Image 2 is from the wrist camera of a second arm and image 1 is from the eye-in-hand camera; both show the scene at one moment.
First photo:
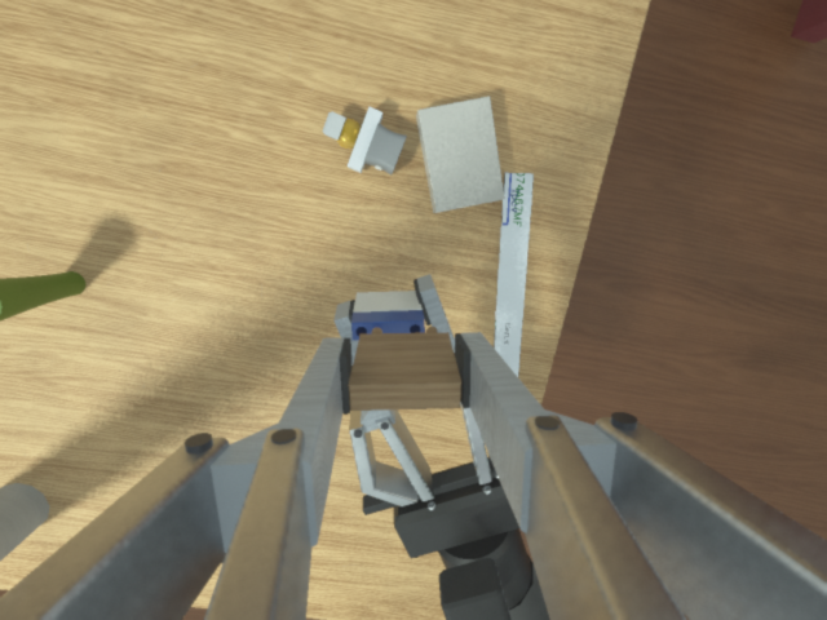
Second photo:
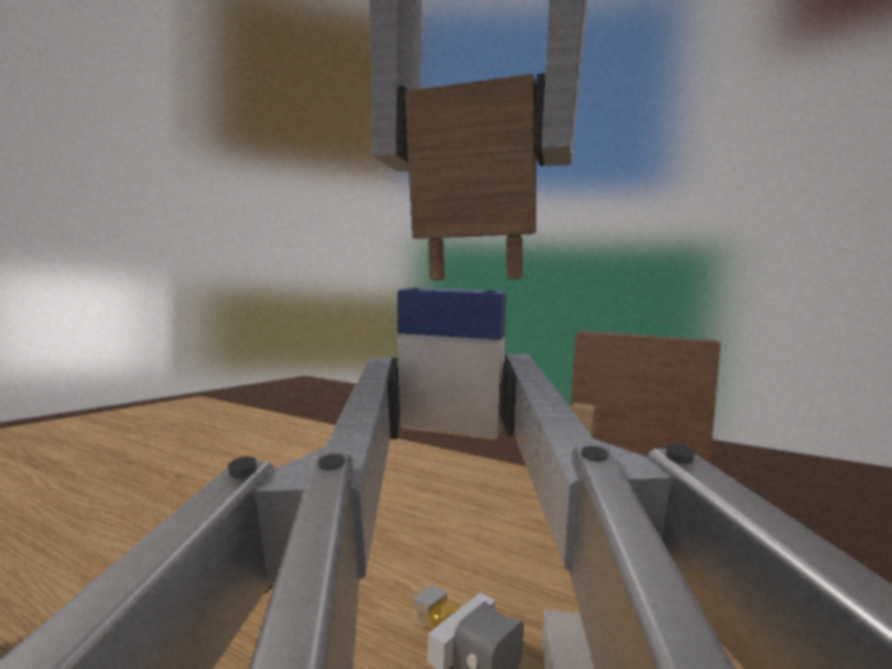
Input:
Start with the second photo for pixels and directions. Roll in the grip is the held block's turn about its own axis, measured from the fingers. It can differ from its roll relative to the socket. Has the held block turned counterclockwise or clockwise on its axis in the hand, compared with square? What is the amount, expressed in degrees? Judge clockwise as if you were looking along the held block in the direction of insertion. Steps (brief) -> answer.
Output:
Across its tip, its midline runs from (430, 280) to (522, 278)
Square in the fingers, that would run from (430, 280) to (522, 278)
So it's rolled about 0°
Final answer: 0 degrees
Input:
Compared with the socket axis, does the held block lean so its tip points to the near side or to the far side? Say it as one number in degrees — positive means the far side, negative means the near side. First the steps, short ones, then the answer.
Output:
If it were straight, the held block would be seen about 86° from end-on
It's seen about 86° from end-on
Its tail end leans 86 - 86 = 0°
Final answer: 0
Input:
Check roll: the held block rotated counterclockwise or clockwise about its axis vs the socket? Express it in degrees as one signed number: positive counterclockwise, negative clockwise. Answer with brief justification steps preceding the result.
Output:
Across its tip, its midline runs from (430, 280) to (522, 278)
Matched to the socket, that would run from (430, 280) to (522, 278)
So it's rolled about 0°
Final answer: 0
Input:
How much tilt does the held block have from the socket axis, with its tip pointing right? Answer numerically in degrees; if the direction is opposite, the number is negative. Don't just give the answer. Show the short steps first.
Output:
Tip at (474, 279)
50 mm back along its center line: (470, 90)
If it were straight, that would be at (478, 89)
The difference has a component of 8.4 px left
At about 3.78 px/mm, that's 8.4 / 3.78 = 2.2 mm
Its tail end leans asin(2.2 / 50) = 3° that way, so its tip points right
Final answer: 3
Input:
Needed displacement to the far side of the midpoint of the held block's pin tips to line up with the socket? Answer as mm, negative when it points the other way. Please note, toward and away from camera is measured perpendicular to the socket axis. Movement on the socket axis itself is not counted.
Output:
0.7
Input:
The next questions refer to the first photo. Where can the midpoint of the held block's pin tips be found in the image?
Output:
(404, 331)
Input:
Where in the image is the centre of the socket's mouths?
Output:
(388, 330)
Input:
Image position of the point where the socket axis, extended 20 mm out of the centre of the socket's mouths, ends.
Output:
(389, 351)
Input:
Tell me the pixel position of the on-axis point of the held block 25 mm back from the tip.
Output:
(404, 358)
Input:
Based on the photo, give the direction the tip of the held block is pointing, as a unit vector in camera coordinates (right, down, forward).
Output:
[-0.02, -0.35, 0.94]
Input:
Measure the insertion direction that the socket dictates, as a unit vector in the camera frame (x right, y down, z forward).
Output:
[-0.07, -0.34, 0.94]
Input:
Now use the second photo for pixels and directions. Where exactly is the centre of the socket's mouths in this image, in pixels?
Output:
(451, 290)
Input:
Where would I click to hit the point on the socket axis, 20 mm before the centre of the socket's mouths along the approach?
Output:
(452, 218)
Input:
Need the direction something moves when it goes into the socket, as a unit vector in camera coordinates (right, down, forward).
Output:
[-0.01, 0.98, 0.19]
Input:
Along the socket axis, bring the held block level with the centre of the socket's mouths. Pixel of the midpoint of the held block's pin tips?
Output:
(474, 290)
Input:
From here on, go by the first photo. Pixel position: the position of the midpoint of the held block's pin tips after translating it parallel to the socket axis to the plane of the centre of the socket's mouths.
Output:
(404, 328)
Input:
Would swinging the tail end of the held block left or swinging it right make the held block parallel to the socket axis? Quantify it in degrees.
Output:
3 degrees right
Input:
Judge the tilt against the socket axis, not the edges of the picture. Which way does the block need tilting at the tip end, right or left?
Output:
Left
